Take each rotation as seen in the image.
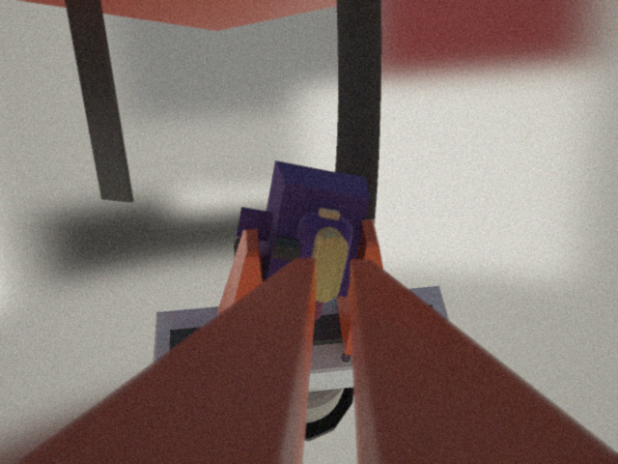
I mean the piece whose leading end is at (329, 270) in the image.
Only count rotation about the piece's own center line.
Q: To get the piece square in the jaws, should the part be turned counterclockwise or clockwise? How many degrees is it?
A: 15° counterclockwise
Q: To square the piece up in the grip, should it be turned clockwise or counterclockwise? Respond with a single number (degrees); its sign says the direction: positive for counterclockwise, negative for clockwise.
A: +15
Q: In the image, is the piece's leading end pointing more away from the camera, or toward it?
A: Toward
